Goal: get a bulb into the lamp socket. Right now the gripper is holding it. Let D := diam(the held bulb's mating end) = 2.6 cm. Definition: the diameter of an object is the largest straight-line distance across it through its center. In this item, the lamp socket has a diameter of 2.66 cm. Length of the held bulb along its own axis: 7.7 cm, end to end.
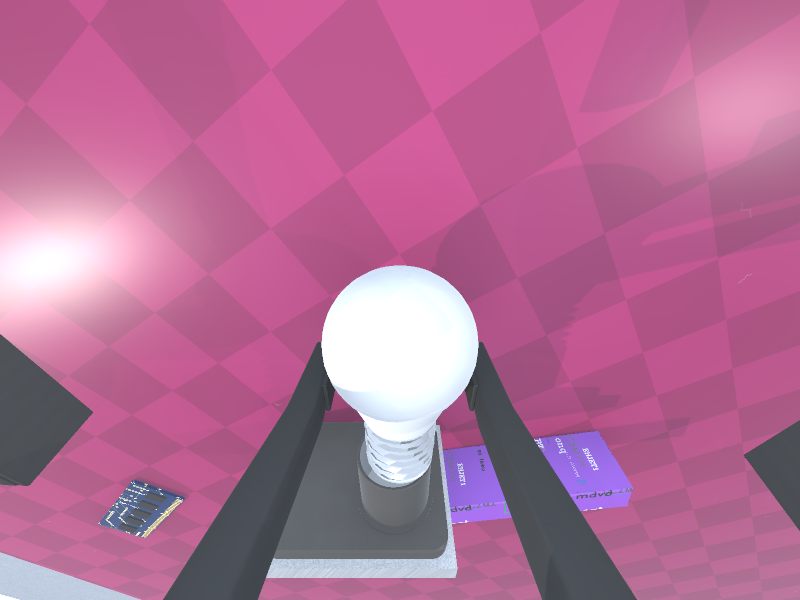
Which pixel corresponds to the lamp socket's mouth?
[394, 452]

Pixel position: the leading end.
[400, 452]

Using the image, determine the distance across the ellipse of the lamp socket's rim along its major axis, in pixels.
68 px

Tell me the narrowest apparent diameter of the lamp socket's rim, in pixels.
64 px

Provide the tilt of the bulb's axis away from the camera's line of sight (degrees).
33 degrees

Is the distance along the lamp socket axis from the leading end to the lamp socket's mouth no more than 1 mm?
yes

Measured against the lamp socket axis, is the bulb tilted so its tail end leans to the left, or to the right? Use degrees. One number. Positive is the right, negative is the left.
0

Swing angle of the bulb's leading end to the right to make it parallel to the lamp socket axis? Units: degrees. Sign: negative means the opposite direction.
0
